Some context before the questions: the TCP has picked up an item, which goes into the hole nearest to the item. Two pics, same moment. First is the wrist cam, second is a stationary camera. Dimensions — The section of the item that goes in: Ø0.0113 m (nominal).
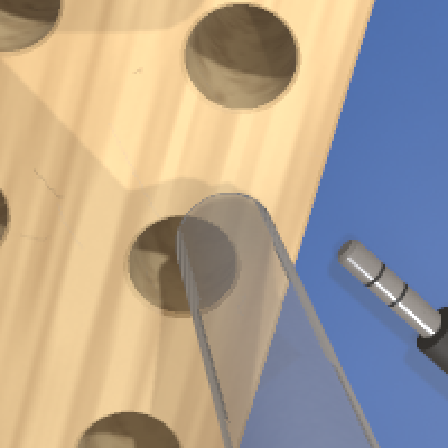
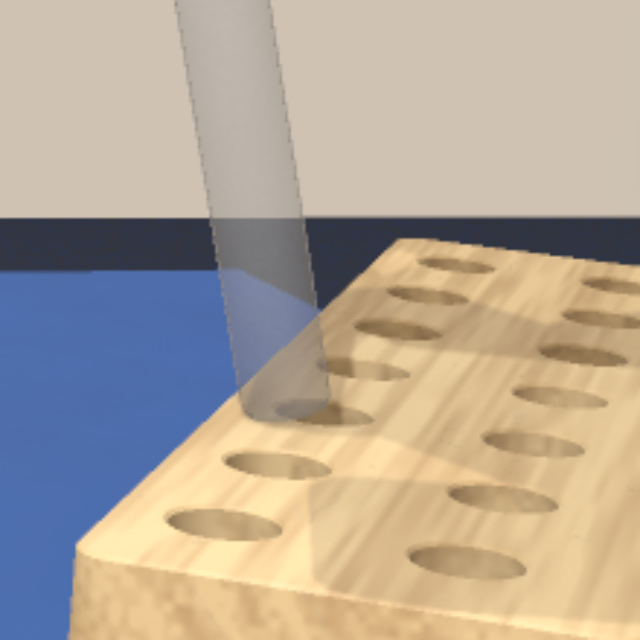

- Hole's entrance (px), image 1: (182, 266)
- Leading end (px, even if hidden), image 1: (224, 235)
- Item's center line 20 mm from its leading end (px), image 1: (253, 317)
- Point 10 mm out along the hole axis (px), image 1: (169, 315)
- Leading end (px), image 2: (287, 407)
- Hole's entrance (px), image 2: (324, 412)
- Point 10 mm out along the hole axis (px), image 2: (331, 335)
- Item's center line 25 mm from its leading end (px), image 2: (256, 217)
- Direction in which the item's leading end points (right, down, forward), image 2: [0.16, 0.94, 0.31]
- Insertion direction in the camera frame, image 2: [-0.08, 0.97, 0.23]
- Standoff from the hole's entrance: 1 mm
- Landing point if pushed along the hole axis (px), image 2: (286, 418)
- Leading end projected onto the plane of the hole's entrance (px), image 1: (225, 229)
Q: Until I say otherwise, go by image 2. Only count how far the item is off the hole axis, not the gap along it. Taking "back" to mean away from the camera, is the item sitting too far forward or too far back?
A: too far forward
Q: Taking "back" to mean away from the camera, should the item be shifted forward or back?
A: back
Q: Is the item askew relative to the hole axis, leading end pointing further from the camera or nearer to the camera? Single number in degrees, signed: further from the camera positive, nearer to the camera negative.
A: 6.2
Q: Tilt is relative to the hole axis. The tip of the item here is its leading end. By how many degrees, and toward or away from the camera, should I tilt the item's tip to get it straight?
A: 6.2 degrees, toward the camera.
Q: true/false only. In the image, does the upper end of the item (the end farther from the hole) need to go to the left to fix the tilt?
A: false
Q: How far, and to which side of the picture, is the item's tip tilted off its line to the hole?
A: 13.6° to the right
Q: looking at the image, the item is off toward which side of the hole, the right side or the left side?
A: the left side
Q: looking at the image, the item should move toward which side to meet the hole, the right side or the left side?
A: the right side
